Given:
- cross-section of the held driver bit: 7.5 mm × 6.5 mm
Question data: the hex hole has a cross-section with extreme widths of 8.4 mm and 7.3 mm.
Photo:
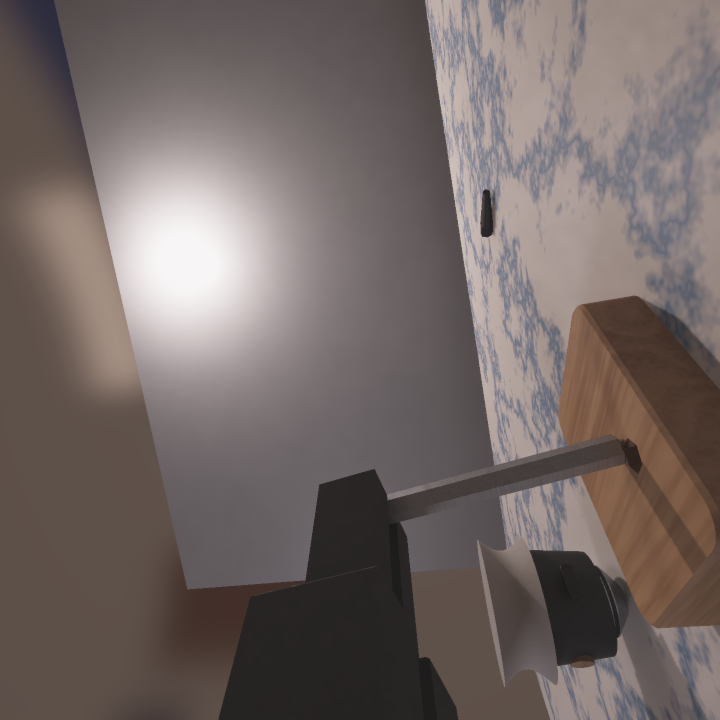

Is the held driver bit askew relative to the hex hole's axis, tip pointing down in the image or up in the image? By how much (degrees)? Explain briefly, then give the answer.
Tip at (619, 448)
50 mm back along its center line: (422, 500)
If it were straight, that would be at (415, 471)
The difference has a component of 29.5 px down in the image
At about 3.98 px/mm, that's 29.5 / 3.98 = 7.4 mm
Its back end leans asin(7.4 / 50) = 9° that way, so its tip points up in the image
Final answer: 9 degrees up
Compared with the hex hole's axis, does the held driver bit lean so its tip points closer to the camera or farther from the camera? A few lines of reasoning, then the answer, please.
If it were straight, the held driver bit would be seen about 70° from end-on
It's seen about 74° from end-on
Its back end leans 74 - 70 = 4° farther from the camera, so its tip points closer to the camera
Final answer: Closer
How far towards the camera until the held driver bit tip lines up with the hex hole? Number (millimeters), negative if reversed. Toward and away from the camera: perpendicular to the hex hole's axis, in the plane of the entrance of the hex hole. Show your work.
Tip at (619, 448), hex hole at (632, 455)
Gap along the axis ≈ 0.8 mm
Pushed straight in, it lands at (623, 447)
Its miss has a component of 7.0 px farther from the camera
Scale that way ≈ 1.76 px/mm
Offset = 7.0 / 1.76 = 4.0 mm
Final answer: 4.0
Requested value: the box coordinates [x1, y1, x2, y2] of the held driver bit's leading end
[613, 436, 626, 460]
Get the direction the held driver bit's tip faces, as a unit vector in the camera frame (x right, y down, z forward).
[0.93, -0.31, -0.18]
